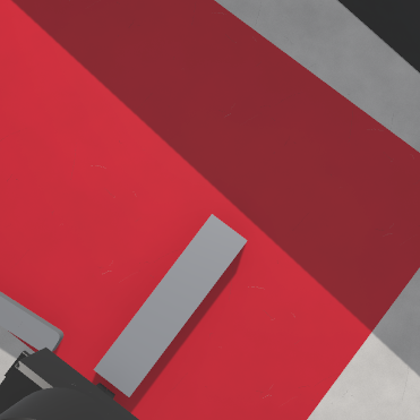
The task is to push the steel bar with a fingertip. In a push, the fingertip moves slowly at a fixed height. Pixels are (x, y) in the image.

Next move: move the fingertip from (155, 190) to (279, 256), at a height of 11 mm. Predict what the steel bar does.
It slides, and turns clockwise by about 35° (seen from above).

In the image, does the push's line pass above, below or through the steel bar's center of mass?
Above it

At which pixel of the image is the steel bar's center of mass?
(172, 303)

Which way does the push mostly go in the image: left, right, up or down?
right
